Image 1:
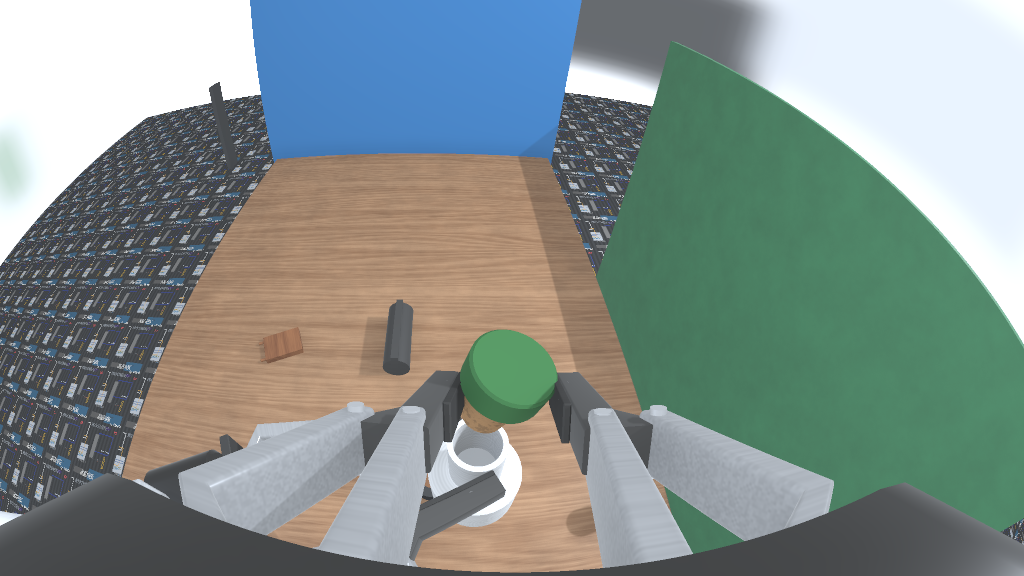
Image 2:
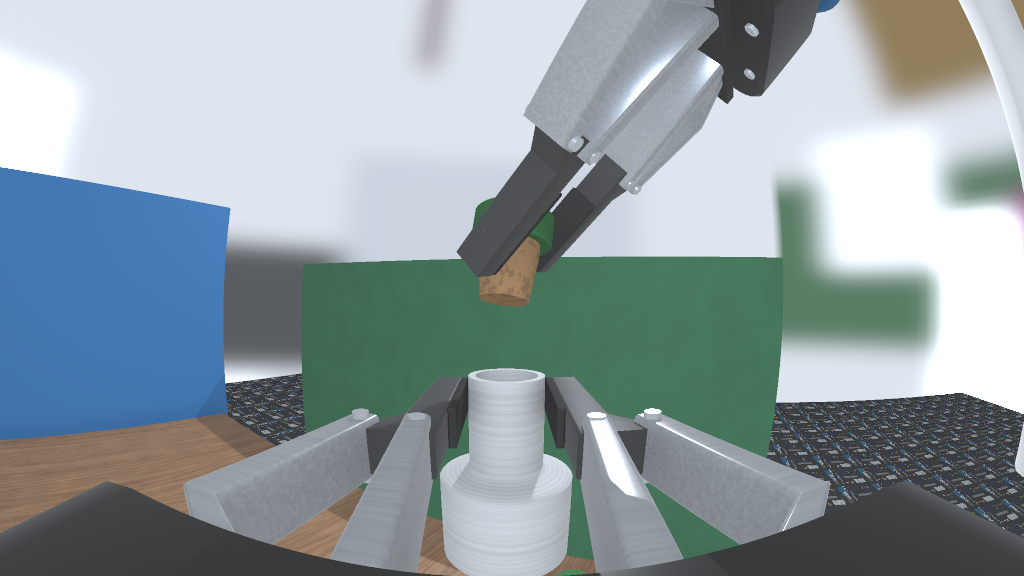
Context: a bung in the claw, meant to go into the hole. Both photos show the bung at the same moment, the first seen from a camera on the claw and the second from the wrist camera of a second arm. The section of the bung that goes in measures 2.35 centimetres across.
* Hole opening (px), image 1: (477, 443)
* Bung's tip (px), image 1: (482, 412)
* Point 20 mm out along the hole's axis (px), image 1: (479, 425)
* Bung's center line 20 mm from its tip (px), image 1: (499, 389)
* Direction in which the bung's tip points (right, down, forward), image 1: [-0.36, 0.69, 0.63]
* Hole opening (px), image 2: (506, 375)
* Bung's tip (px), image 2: (503, 300)
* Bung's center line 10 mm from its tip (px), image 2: (506, 275)
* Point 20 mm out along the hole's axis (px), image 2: (506, 323)
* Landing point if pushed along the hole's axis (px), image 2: (503, 374)
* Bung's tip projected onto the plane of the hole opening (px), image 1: (479, 439)
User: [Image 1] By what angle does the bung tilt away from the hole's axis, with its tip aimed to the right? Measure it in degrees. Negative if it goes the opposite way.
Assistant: -15
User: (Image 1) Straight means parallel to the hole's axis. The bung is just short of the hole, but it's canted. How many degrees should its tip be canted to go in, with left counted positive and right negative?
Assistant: -15°
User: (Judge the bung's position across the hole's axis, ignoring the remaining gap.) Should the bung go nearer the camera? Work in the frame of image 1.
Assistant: Yes
